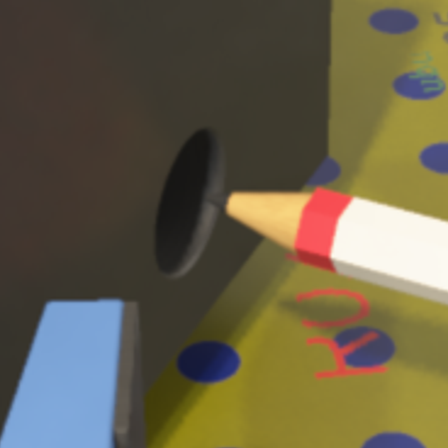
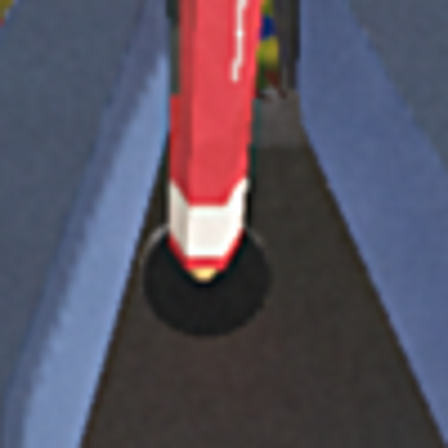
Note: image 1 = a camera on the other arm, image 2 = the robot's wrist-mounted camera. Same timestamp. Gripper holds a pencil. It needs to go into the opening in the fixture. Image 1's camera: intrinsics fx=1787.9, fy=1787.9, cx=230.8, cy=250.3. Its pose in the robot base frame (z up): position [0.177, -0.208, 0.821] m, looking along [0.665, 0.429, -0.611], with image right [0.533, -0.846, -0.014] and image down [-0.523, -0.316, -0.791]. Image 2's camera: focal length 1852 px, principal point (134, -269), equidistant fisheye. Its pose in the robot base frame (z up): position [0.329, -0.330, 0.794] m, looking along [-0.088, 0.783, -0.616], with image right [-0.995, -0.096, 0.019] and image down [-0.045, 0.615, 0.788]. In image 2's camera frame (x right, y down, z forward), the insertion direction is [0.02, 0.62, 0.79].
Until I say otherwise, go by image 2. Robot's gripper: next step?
It's lined up and straight, so guide it straight in.
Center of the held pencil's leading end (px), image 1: (207, 197)
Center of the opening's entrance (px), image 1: (190, 203)
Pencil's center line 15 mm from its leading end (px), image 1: (343, 234)
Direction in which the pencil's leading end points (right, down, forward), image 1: [-0.90, -0.26, 0.35]
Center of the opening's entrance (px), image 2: (205, 275)
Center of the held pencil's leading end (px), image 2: (201, 277)
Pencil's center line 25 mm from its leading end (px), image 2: (206, 192)
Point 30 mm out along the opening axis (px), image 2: (210, 171)
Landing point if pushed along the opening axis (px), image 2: (201, 282)
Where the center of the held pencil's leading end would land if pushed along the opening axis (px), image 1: (192, 193)
